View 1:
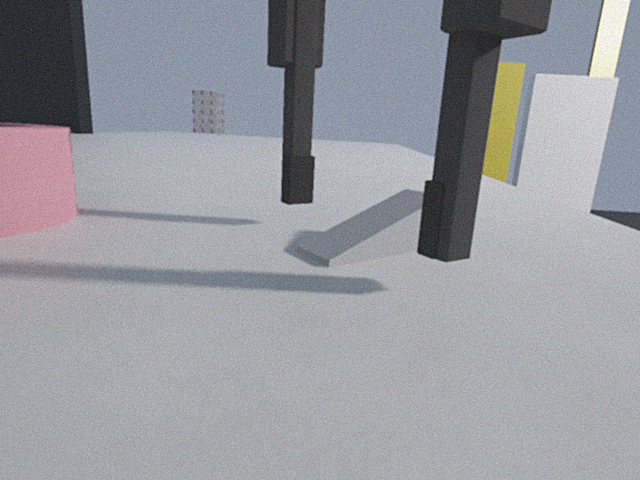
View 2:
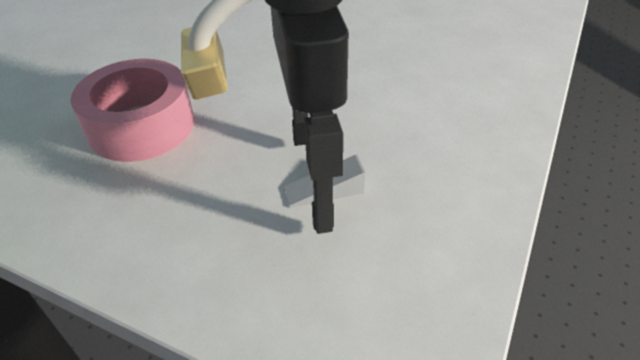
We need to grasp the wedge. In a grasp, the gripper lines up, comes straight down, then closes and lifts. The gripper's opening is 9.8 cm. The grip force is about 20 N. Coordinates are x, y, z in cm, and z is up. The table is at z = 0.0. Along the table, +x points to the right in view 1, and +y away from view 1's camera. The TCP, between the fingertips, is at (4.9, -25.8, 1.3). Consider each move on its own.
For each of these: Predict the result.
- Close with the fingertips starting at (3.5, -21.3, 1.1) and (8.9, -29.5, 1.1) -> It's held firmly, and lifts cleanly.
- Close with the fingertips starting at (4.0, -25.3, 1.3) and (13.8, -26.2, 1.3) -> It slips out of the fingers as they lift.
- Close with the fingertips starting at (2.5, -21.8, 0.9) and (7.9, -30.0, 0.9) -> It's held firmly, and lifts cleanly.
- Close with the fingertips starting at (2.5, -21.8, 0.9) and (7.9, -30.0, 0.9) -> It's held firmly, and lifts cleanly.
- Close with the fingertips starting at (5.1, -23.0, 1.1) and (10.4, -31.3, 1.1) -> It's held firmly, and lifts cleanly.
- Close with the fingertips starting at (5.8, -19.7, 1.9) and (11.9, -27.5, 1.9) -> It's held firmly, and lifts cleanly.
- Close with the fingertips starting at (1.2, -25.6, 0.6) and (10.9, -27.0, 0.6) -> It slips out of the fingers as they lift.
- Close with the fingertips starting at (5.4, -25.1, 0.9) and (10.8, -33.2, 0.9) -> A finger hits the wedge on the way in.
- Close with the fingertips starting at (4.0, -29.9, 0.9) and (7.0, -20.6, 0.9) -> It slips out of the fingers as they lift.
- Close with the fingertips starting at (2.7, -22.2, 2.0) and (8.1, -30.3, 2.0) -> The fingers miss it, and close on air.
